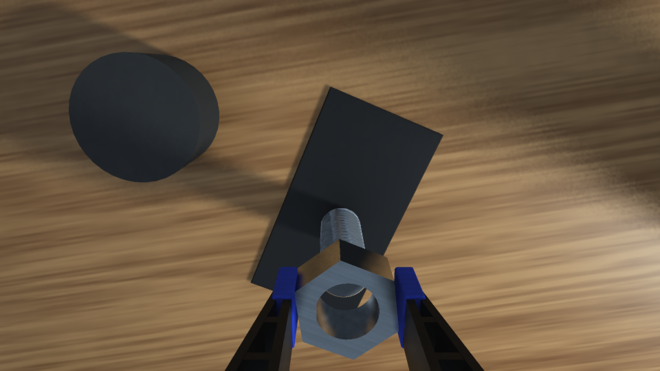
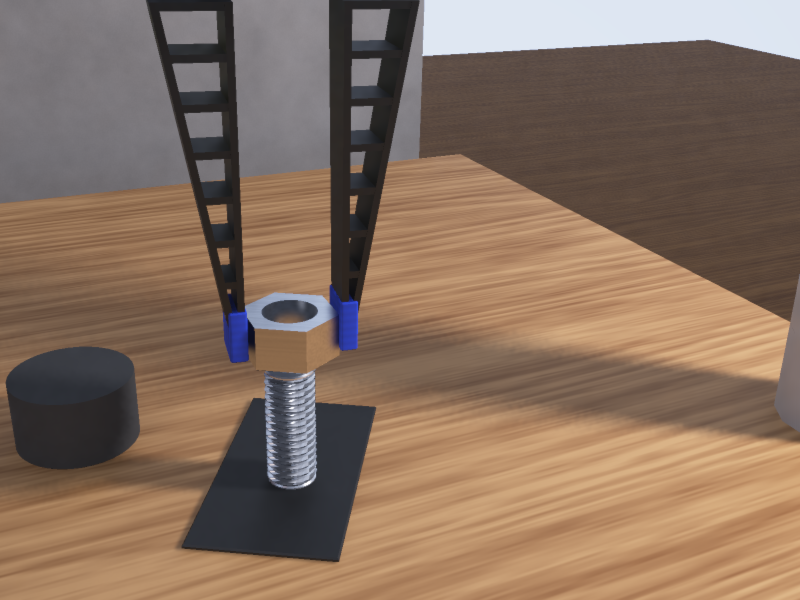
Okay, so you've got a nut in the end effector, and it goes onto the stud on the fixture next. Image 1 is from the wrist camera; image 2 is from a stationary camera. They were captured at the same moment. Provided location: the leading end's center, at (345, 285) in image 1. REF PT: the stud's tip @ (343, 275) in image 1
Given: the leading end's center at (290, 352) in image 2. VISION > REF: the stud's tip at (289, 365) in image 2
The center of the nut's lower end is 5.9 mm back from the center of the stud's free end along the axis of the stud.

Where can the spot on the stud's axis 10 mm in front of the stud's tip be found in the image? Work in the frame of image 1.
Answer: (344, 289)
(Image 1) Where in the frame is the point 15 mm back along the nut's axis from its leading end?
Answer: (347, 308)
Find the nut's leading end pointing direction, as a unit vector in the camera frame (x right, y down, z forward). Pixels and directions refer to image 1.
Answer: [0.00, -0.28, 0.96]
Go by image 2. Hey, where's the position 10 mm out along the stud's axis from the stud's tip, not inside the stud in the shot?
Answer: (289, 342)
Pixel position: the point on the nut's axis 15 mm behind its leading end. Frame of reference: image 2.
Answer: (289, 316)
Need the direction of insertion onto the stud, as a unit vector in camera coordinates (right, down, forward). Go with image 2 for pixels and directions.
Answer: [-0.03, 0.91, 0.41]
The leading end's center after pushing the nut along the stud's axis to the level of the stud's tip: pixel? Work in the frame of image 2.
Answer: (290, 366)
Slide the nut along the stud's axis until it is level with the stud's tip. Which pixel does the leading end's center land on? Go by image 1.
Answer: (344, 277)
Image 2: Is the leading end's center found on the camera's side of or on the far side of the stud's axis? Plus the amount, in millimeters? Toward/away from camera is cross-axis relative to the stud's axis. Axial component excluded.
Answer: Camera's side, 0.6 mm
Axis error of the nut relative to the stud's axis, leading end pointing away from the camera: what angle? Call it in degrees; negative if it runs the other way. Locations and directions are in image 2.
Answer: 0
